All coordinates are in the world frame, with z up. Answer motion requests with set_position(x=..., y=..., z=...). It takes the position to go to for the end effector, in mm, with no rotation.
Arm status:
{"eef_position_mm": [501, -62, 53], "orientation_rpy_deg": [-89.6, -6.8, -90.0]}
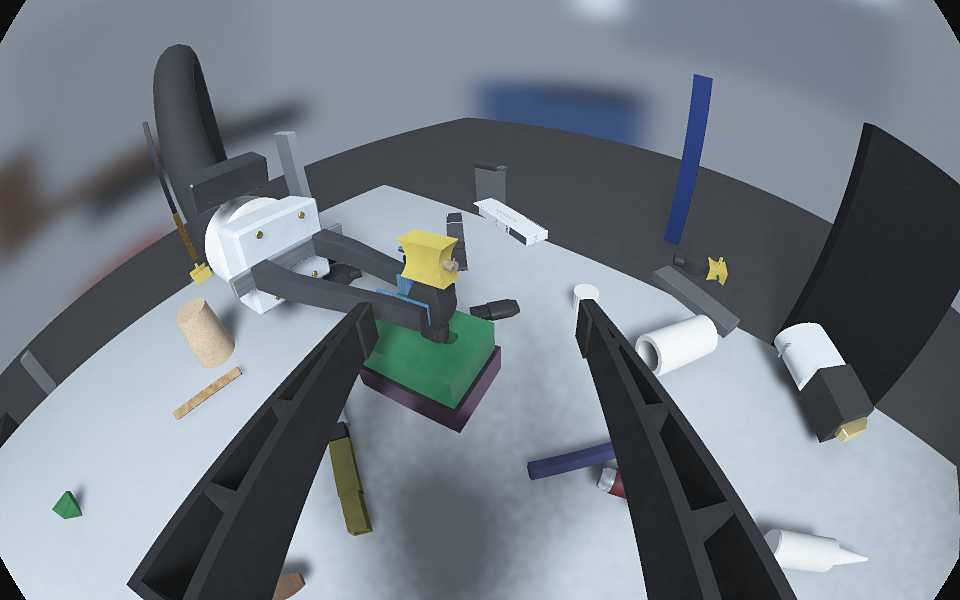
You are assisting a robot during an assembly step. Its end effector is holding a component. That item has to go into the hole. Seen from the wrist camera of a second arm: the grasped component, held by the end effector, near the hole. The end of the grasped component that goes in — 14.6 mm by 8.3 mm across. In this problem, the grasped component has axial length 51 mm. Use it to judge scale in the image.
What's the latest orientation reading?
[-89.6, -6.8, -90.0]

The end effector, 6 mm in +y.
set_position(x=501, y=-56, z=53)
